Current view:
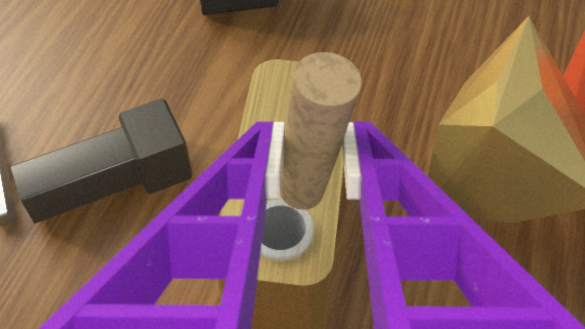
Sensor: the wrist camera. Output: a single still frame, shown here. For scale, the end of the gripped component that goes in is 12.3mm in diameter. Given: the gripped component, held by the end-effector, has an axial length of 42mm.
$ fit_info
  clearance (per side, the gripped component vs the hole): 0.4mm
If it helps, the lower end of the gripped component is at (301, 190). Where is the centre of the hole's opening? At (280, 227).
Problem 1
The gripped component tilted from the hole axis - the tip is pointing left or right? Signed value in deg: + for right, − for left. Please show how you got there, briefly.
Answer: Tip at (301, 190)
30 mm back along its center line: (318, 116)
If it were straight, that would be at (304, 111)
The difference has a component of 14.5 px right
At about 4.89 px/mm, that's 14.5 / 4.89 = 3.0 mm
Its back end leans asin(3.0 / 30) = 6° that way, so its tip points left
So: -6
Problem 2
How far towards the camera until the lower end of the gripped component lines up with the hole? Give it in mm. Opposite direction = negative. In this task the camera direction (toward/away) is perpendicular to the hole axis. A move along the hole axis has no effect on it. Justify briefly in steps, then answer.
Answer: Tip at (301, 190), hole at (280, 227)
Gap along the axis ≈ 14.7 mm
Pushed straight in, it lands at (300, 220)
Its miss has a component of 6.5 px farther from the camera
Scale that way ≈ 3.43 px/mm
Offset = 6.5 / 3.43 = 1.9 mm
So: 1.9
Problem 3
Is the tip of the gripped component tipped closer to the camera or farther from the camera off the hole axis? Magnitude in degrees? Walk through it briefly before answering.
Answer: Tip at (301, 190)
30 mm back along its center line: (318, 116)
If it were straight, that would be at (304, 111)
The difference has a component of 4.7 px closer to the camera
At about 3.82 px/mm, that's 4.7 / 3.82 = 1.2 mm
Its back end leans asin(1.2 / 30) = 2° that way, so its tip points farther from the camera
So: farther, 2°
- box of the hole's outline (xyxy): [254, 205, 305, 250]
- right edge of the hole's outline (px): (305, 227)
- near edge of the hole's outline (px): (280, 250)
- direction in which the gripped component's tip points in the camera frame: [-0.12, 0.56, 0.82]
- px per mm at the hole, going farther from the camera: 3.4
